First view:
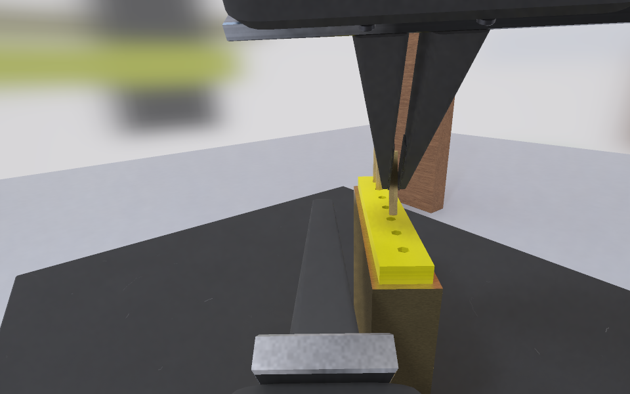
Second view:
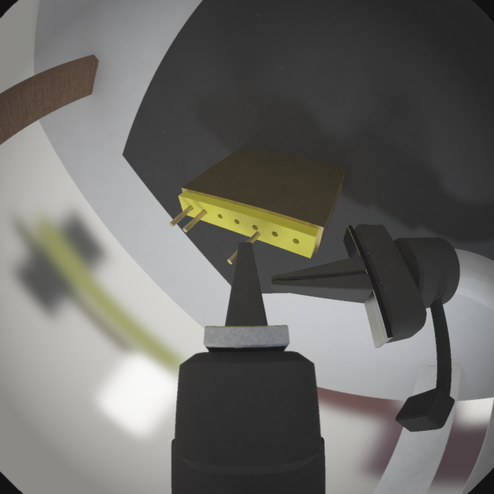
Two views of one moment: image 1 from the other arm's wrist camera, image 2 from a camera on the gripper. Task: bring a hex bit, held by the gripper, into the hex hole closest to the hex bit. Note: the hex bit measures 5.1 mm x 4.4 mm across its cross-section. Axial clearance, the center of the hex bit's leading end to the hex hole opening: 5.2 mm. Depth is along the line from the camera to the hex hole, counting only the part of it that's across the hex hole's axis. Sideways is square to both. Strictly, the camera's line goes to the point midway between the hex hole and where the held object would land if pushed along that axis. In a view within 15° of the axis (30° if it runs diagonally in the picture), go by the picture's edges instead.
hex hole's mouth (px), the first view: (390, 218)
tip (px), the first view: (393, 214)
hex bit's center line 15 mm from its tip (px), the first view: (393, 188)
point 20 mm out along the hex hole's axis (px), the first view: (392, 185)
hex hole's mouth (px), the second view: (255, 227)
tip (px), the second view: (258, 233)
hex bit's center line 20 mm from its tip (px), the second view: (242, 248)
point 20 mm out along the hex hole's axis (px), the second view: (242, 243)
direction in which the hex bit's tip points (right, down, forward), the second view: [0.62, -0.60, 0.50]
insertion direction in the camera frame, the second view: [0.50, -0.65, 0.58]
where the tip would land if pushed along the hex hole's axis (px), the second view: (261, 229)
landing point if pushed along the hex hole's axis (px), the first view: (392, 223)

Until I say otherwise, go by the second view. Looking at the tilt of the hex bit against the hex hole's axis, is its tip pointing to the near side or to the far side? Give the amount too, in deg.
near side, 5°

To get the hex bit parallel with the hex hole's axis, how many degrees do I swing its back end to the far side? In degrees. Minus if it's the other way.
-5

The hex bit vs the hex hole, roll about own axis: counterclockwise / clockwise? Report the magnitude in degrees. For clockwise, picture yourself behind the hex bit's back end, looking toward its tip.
Hard to tell from this view: probably between 9° clockwise and 29° counterclockwise. I'd look again from closer, or from another side.

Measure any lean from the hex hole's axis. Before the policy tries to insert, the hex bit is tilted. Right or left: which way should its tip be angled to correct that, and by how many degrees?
Left, 7 degrees

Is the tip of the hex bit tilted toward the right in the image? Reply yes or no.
yes

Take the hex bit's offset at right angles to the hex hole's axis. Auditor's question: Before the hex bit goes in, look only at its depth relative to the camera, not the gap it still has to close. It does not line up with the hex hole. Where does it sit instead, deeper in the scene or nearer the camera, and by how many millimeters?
Nearer the camera, 2.8 mm

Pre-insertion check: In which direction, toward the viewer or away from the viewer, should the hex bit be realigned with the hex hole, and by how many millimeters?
Away from the viewer, 2.8 mm

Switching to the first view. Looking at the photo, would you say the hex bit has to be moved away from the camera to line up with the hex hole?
Yes

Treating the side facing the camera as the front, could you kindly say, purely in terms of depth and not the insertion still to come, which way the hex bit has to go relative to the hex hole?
Toward the back
